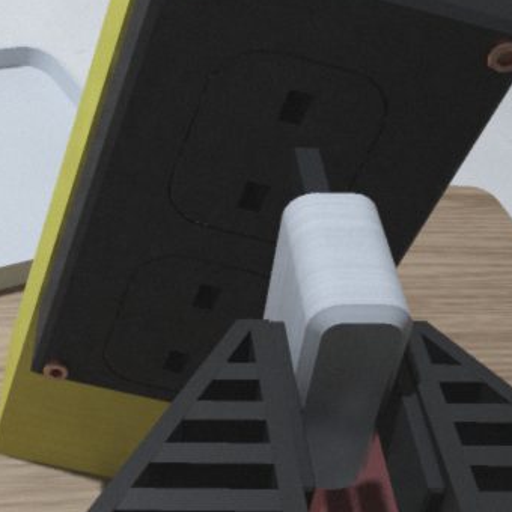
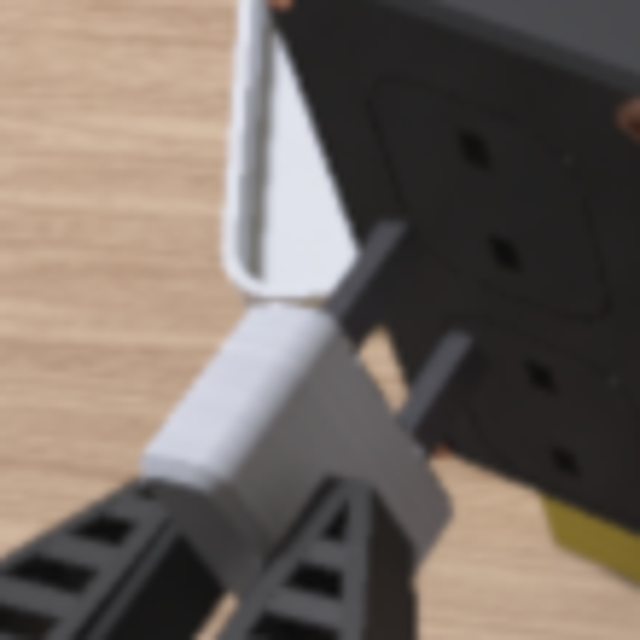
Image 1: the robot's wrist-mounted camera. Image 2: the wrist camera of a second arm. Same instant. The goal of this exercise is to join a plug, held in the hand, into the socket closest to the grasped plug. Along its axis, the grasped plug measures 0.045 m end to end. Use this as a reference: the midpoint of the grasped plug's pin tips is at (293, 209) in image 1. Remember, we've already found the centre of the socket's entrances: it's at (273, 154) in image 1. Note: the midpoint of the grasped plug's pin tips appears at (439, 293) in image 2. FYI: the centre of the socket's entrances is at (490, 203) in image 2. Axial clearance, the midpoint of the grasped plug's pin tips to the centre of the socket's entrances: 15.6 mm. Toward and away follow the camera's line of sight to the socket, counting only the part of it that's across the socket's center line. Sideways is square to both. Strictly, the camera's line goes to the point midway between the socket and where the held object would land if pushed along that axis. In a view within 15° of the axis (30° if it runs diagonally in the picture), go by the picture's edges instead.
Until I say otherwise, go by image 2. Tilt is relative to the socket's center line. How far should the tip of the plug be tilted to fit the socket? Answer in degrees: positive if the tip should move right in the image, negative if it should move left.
+3.6°

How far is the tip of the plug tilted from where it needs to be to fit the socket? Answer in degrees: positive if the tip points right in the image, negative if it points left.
-3.6°

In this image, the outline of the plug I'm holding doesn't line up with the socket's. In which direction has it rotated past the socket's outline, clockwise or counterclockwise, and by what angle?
Counterclockwise, 13.4°.

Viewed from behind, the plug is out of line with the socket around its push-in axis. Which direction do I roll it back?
Clockwise

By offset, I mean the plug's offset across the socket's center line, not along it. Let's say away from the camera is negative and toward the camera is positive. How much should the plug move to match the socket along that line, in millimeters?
-1.5 mm

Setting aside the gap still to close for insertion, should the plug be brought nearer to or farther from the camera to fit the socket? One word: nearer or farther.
farther

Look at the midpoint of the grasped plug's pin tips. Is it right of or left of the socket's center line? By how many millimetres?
Right, 2.2 mm

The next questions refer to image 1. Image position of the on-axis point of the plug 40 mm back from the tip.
(333, 386)

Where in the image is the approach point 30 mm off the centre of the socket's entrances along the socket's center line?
(285, 261)

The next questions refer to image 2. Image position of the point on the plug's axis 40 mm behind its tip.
(267, 544)

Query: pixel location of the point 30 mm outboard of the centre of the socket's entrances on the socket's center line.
(357, 369)

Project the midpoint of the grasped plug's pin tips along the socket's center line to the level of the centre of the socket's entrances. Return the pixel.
(506, 209)

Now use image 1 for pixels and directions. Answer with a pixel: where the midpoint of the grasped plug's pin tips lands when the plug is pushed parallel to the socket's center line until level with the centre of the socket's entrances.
(286, 157)
